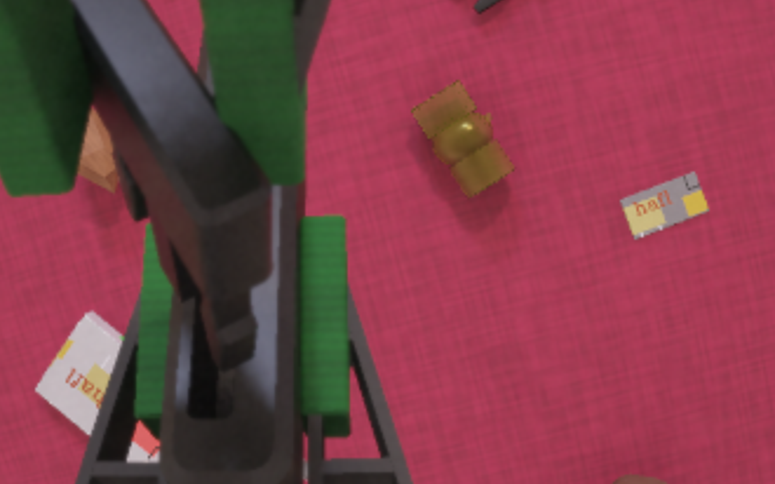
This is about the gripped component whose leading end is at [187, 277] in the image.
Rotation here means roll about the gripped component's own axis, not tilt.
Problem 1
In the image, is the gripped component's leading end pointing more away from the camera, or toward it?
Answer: away

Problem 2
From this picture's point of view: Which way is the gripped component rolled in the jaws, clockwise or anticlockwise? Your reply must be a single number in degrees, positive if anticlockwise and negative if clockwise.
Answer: 31
